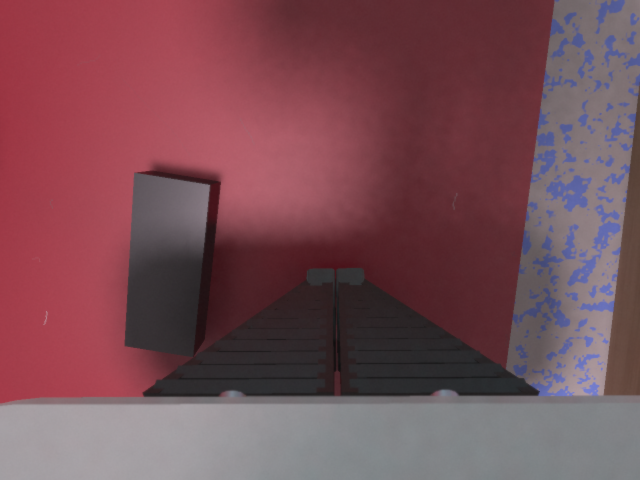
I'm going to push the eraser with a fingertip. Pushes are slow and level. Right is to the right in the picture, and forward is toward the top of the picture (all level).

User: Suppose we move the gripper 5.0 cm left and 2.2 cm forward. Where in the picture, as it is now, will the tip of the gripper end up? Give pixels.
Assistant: (165, 211)

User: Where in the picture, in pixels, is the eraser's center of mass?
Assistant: (172, 264)

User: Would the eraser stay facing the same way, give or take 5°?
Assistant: No.
